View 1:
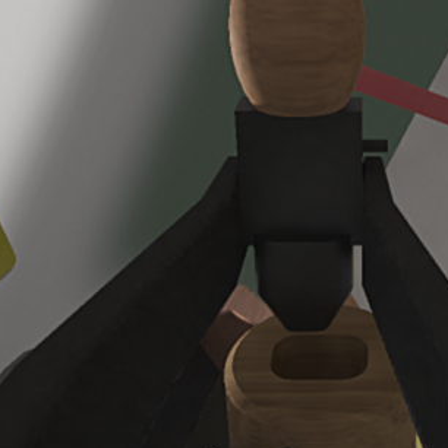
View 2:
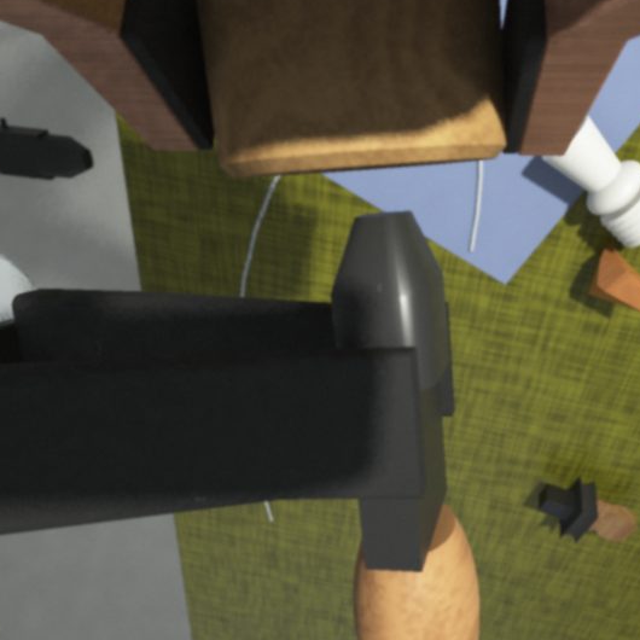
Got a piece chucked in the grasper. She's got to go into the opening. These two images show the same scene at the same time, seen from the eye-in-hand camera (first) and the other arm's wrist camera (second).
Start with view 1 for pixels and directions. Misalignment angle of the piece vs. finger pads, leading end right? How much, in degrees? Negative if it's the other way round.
0

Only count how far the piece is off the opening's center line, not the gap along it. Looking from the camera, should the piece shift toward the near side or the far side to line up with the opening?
Near side

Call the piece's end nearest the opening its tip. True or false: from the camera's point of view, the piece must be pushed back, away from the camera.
False

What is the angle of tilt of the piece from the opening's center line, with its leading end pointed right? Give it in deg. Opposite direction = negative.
0

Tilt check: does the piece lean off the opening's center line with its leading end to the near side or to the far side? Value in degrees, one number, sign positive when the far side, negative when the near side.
0

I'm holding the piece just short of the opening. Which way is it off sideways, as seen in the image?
Left.

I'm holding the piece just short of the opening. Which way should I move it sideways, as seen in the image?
Right.

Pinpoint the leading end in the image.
(306, 321)

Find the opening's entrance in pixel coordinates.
(319, 356)

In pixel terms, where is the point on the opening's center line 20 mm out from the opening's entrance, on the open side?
(318, 285)

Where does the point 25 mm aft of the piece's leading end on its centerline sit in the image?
(304, 230)

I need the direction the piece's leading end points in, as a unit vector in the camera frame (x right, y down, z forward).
[-0.01, 0.94, 0.35]

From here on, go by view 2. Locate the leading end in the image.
(383, 214)

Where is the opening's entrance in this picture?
(364, 168)

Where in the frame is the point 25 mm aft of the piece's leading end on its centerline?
(396, 361)

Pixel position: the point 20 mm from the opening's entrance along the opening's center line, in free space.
(375, 286)

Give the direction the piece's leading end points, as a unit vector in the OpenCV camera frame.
[-0.07, -0.97, -0.21]

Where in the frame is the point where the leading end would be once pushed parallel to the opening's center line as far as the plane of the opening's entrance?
(379, 166)

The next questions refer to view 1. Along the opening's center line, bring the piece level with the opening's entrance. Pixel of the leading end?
(307, 347)
